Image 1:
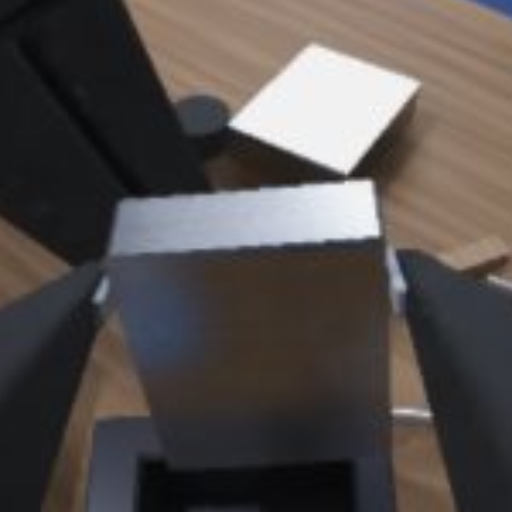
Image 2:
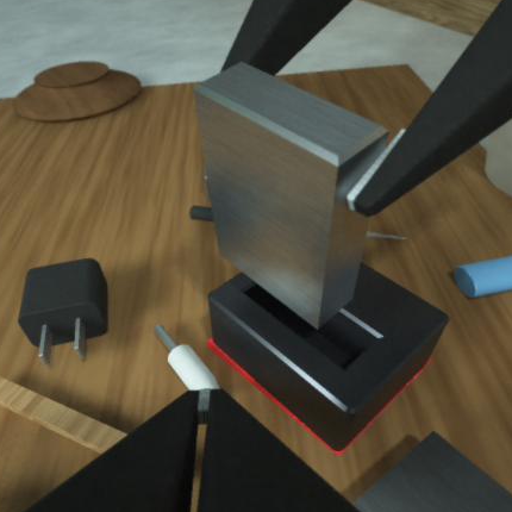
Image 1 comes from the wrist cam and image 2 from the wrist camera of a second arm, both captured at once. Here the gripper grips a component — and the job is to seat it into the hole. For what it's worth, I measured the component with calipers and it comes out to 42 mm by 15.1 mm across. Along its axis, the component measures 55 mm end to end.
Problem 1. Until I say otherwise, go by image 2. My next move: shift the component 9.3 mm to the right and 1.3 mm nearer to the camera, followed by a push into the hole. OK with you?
No. Swing the component's tail end 2 degrees to the right and 5 degrees further from the camera, pivoting on its leading end. Then make that move, and push it straight in.
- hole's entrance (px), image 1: [245, 490]
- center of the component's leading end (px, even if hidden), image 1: [280, 435]
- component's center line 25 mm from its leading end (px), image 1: [265, 351]
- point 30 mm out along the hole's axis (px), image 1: [227, 412]
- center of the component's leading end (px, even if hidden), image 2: [282, 277]
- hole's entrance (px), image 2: [308, 312]
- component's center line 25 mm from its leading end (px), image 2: [283, 215]
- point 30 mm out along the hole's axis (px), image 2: [318, 240]
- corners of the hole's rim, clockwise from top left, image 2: [243, 290], [278, 266], [379, 336], [344, 367]
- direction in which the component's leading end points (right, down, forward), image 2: [0.05, 0.57, 0.82]
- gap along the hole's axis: 13.2 mm
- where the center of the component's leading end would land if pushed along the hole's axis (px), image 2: [280, 306]
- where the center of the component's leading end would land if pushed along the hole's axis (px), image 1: [284, 467]
